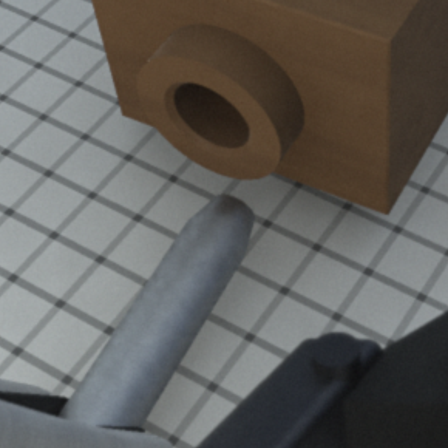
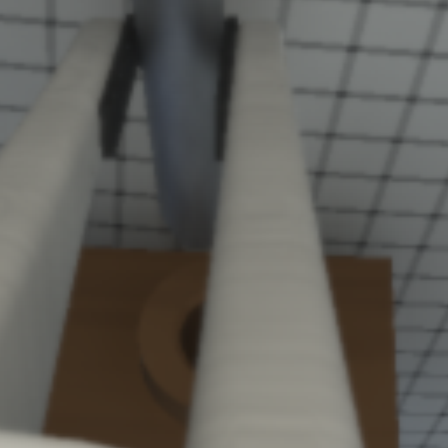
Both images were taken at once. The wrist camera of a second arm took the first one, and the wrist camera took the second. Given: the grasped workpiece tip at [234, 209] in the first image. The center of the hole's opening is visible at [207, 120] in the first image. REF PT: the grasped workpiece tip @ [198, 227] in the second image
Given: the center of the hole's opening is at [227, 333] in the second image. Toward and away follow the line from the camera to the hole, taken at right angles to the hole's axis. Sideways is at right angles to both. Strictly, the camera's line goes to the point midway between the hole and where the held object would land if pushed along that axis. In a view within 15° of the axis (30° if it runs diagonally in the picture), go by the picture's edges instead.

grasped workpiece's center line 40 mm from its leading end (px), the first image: [115, 397]
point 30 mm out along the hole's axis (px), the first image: [105, 250]
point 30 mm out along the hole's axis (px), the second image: [230, 238]
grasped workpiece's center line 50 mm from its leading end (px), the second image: [180, 27]
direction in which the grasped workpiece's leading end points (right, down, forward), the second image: [0.02, 0.71, 0.70]
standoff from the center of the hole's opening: 3.8 mm
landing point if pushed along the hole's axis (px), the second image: [198, 239]
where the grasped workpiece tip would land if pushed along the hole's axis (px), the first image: [245, 194]

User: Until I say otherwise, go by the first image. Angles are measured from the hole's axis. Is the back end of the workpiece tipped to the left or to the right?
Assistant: right

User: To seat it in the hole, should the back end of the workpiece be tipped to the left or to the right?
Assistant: left

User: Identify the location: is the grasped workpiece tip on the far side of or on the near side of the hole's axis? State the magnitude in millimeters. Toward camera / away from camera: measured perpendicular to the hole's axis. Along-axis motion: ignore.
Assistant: far side, 12.8 mm

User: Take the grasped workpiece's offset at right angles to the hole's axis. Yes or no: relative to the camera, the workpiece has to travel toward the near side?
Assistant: Yes

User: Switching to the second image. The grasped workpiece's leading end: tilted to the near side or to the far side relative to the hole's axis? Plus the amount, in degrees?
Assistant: near side, 1.0 degrees

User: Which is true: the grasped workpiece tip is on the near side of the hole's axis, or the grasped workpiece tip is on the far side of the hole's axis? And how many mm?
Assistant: far side, 17.6 mm
